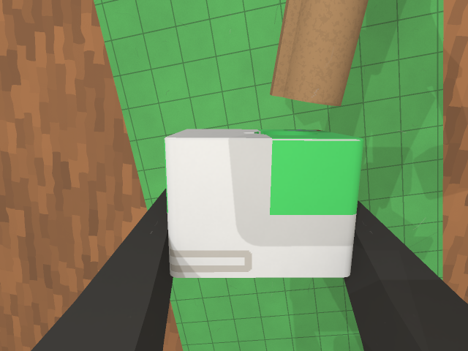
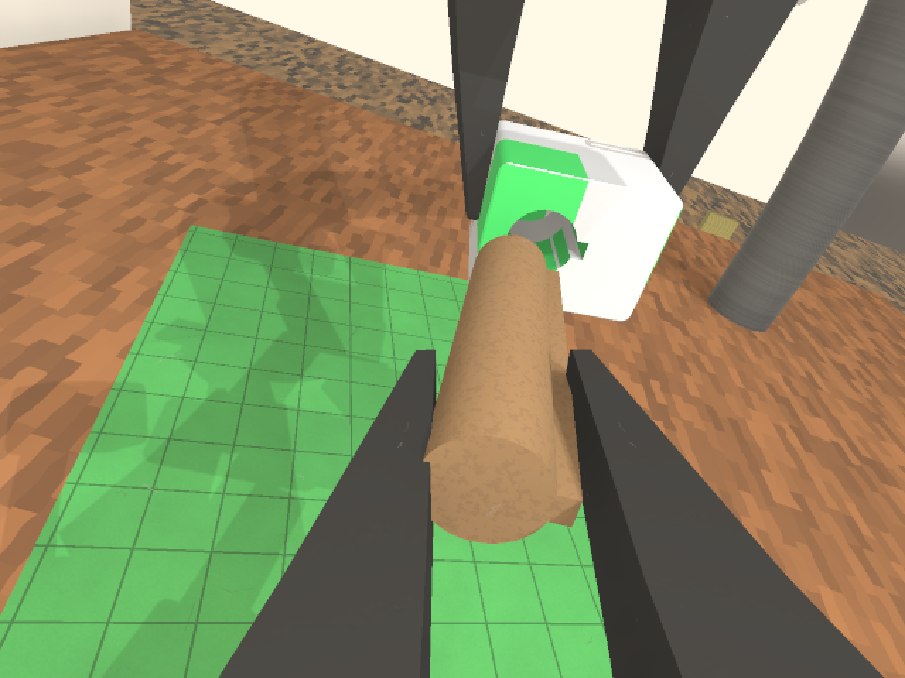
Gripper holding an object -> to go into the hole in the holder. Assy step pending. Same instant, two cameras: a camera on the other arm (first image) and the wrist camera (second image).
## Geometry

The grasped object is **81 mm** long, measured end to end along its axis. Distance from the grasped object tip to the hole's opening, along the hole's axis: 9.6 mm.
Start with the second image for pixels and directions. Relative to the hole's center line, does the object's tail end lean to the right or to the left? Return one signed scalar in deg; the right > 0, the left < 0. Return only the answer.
-4
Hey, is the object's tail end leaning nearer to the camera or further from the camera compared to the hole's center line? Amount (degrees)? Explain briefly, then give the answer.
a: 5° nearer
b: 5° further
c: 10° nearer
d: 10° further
Leading end at (509, 269)
50 mm back along its center line: (498, 370)
If it were straight, that would be at (524, 406)
The difference has a component of 36.0 px nearer to the camera
At about 4.11 px/mm, that's 36.0 / 4.11 = 8.8 mm
Its tail end leans asin(8.8 / 50) = 10° that way, so its leading end points further from the camera
Answer: c
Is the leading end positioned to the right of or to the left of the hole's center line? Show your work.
Leading end at (509, 269), hole at (541, 243)
Gap along the axis ≈ 9.6 mm
Pushed straight in, it lands at (507, 251)
Its miss has a component of 34.1 px to the left
Scale that way ≈ 3.78 px/mm
Offset = 34.1 / 3.78 = 9.0 mm
Answer: Left
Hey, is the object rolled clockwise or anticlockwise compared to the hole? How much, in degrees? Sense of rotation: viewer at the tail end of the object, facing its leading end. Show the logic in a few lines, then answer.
Across its leading end, its midline runs from (469, 260) to (550, 278)
Matched to the hole, that would run from (469, 259) to (550, 279)
So it's rolled about 1° anticlockwise
Answer: 1° anticlockwise
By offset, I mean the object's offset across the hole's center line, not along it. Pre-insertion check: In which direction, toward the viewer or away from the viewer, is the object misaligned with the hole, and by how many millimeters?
Away from the viewer, 0.8 mm
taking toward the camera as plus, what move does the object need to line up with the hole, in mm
+0.8 mm
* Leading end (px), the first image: (309, 100)
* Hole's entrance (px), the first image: (285, 133)
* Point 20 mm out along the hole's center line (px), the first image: (288, 61)
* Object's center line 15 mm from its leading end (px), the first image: (321, 47)
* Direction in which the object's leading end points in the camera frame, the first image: [-0.14, 0.93, 0.34]
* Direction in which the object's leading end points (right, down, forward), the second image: [0.13, -0.47, 0.87]
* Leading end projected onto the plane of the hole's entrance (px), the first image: (307, 132)
